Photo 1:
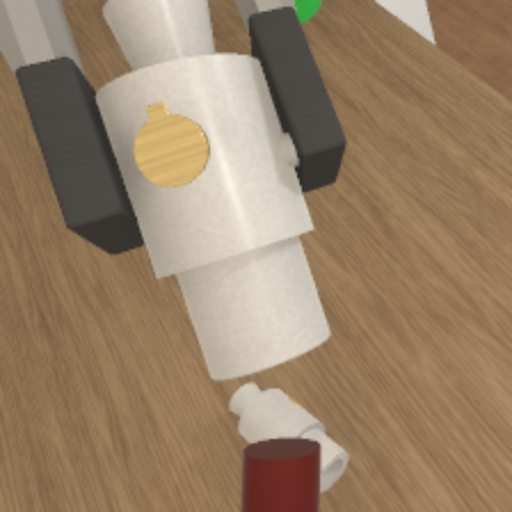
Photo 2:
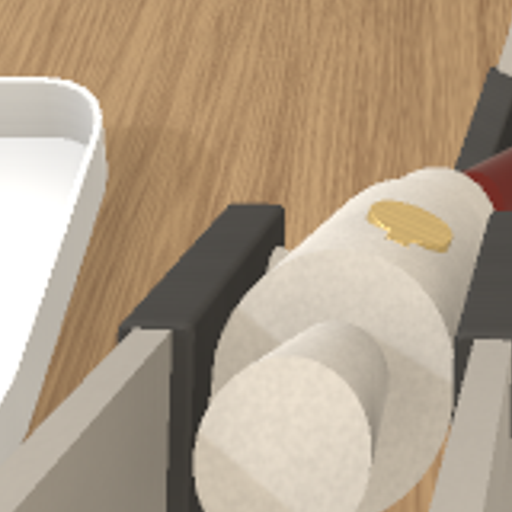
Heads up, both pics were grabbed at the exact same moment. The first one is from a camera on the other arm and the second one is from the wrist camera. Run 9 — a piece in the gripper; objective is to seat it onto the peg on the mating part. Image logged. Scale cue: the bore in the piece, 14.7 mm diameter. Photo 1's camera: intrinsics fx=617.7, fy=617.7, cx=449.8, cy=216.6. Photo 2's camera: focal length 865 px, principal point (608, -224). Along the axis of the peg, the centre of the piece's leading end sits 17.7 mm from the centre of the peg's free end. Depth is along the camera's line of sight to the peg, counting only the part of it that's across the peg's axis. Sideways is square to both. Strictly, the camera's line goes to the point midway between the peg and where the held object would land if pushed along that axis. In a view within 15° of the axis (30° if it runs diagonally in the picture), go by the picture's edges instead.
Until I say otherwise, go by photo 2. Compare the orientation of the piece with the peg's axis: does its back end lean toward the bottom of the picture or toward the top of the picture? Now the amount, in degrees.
Down, 9°
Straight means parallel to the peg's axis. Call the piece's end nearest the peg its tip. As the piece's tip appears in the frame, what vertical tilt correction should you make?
Tip tilted down
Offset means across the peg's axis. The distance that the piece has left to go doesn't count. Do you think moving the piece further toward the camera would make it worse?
Yes
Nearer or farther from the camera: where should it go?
farther
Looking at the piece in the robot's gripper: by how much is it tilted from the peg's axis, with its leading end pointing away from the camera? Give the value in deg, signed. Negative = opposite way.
17
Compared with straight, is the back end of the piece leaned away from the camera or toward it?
Toward the camera
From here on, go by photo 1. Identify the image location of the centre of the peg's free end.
(282, 448)
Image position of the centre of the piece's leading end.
(272, 355)
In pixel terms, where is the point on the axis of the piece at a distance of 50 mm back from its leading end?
(188, 102)
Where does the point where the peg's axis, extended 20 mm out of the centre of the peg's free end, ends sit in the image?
(286, 342)
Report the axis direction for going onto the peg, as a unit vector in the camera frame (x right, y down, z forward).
[-0.01, 1.00, -0.08]
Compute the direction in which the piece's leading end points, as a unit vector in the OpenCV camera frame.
[0.30, 0.95, 0.05]
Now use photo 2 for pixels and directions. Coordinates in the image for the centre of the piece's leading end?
(434, 235)
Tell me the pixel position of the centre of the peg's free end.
(472, 209)
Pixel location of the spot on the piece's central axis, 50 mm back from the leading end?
(343, 367)
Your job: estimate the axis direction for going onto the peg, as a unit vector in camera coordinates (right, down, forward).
[0.36, 0.17, 0.92]
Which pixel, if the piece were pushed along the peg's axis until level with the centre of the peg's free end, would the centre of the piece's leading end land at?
(483, 206)
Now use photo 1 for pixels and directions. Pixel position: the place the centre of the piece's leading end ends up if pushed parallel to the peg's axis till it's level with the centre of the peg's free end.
(269, 450)
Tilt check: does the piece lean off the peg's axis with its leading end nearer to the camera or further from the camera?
Further
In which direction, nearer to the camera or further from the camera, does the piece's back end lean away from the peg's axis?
Nearer
